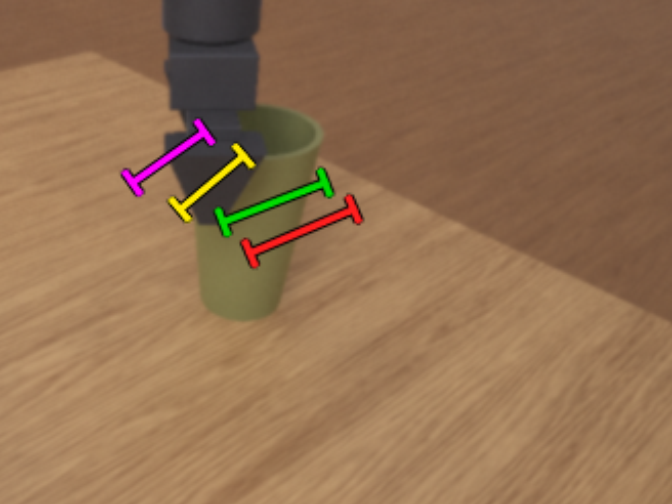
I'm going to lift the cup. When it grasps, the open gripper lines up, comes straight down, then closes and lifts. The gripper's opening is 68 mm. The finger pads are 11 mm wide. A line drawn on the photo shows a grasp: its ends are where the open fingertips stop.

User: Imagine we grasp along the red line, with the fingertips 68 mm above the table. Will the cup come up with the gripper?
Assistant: No.
